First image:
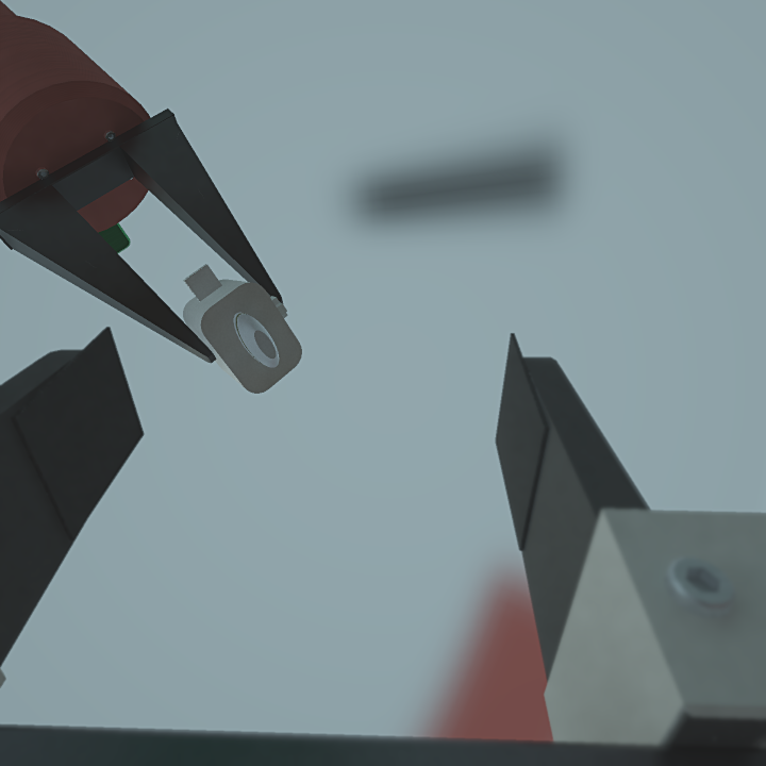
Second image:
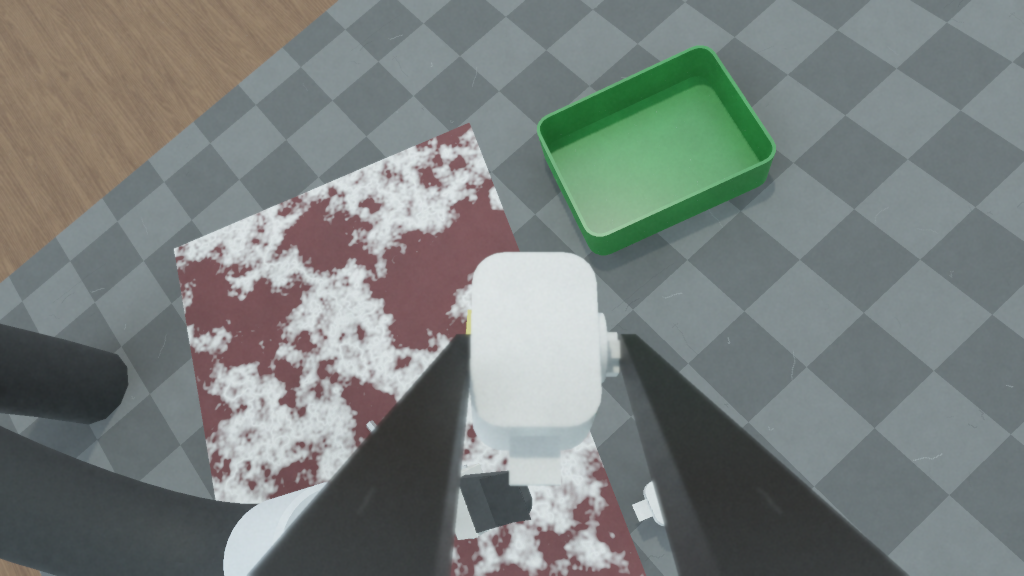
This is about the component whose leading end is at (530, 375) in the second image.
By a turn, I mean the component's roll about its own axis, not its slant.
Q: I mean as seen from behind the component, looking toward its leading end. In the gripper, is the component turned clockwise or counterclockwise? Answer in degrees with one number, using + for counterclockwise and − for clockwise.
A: 0.0
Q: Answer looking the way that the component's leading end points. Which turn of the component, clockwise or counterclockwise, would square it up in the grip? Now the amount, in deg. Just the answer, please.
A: 0.0°
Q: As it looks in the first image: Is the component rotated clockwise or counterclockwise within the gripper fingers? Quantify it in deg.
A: 0.0°
